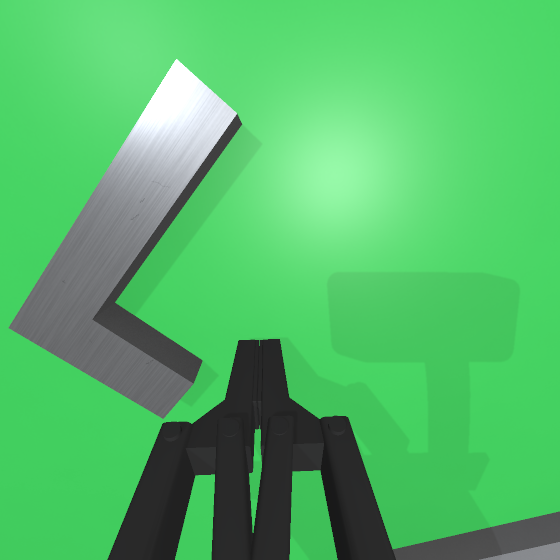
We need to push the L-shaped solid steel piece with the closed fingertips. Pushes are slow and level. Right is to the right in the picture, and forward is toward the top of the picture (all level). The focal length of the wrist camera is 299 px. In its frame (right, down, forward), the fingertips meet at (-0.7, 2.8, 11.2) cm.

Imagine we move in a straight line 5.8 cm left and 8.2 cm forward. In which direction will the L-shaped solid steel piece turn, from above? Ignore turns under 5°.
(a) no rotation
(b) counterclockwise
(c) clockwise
b

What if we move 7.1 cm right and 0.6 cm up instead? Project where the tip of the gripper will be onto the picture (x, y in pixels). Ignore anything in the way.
(454, 358)
